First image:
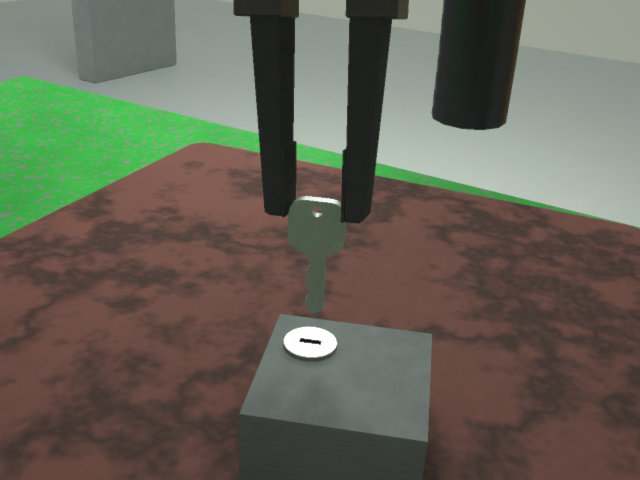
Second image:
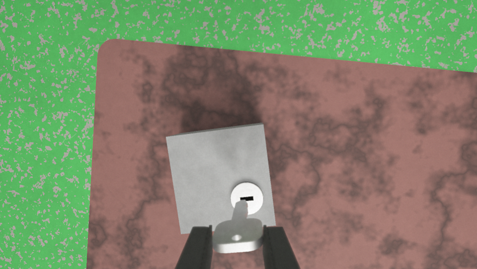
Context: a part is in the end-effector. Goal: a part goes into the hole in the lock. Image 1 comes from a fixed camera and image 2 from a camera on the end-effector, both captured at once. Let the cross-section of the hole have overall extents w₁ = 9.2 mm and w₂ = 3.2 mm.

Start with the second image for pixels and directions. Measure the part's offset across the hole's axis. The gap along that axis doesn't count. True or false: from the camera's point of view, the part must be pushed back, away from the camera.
True
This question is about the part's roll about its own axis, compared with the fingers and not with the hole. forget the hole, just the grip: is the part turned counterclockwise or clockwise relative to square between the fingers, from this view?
counterclockwise
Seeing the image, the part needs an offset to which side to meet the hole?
The right
